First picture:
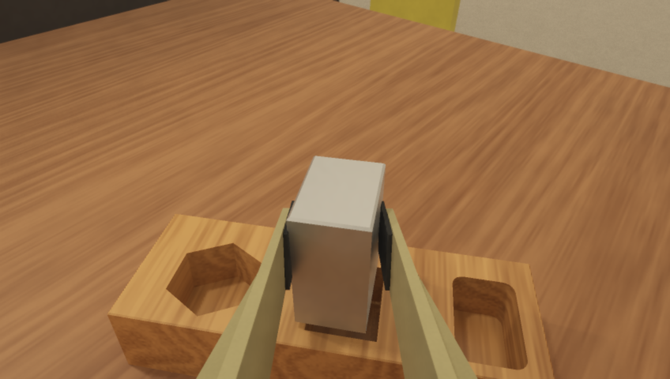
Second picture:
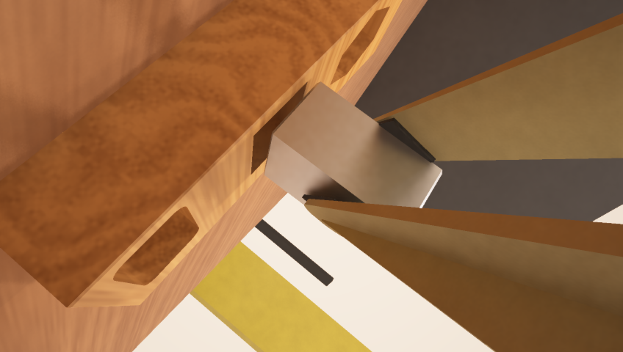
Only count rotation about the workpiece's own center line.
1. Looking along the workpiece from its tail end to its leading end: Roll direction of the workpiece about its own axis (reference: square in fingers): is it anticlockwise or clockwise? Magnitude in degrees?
Clockwise, 11°
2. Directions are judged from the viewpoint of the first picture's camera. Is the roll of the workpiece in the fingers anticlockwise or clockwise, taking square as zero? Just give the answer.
Clockwise
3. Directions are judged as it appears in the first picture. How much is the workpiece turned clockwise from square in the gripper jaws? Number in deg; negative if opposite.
11
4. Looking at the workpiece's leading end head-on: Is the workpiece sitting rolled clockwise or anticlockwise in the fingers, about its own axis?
Anticlockwise
